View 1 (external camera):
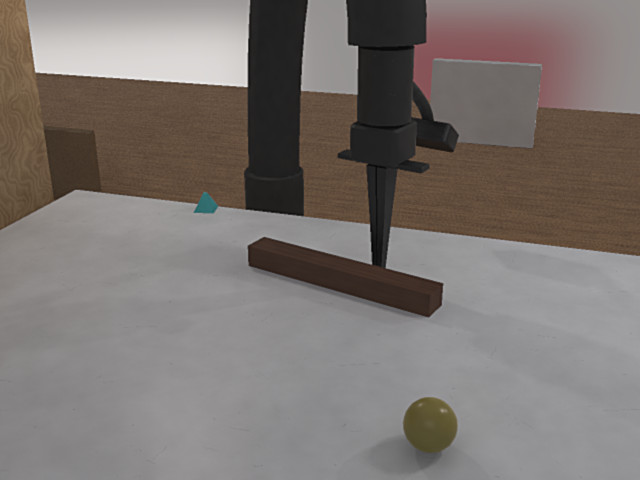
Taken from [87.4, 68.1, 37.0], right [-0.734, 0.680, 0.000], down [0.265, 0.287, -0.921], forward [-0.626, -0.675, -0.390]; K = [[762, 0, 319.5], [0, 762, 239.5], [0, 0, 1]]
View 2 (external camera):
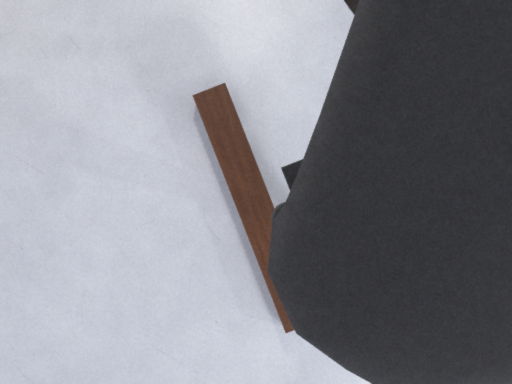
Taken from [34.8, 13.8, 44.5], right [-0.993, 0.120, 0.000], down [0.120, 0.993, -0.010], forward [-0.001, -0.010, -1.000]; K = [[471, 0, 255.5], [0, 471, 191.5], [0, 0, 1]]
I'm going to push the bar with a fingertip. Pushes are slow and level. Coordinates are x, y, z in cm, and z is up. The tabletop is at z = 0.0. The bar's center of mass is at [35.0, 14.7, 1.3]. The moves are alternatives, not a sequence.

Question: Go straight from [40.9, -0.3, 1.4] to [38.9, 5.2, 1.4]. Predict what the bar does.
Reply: It slides along with almost no turn.

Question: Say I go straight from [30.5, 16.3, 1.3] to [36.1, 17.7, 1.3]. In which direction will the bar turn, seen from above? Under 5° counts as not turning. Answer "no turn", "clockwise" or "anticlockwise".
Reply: clockwise

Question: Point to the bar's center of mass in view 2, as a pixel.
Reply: [255, 207]

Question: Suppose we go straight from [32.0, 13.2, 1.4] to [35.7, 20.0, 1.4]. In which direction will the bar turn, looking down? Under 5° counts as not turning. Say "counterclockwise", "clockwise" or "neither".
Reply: clockwise

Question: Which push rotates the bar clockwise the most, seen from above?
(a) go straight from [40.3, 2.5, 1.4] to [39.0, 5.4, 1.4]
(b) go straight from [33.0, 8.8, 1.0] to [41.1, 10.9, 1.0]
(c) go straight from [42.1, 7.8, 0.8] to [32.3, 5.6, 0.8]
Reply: (c)

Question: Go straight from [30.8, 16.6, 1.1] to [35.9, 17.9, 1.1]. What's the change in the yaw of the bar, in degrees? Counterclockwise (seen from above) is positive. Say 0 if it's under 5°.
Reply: -19

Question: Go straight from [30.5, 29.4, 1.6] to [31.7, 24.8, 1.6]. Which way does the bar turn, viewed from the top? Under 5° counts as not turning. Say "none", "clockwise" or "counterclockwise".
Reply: none

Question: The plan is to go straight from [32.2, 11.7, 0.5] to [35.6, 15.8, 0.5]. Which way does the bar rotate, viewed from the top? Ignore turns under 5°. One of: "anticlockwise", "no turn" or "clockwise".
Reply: no turn
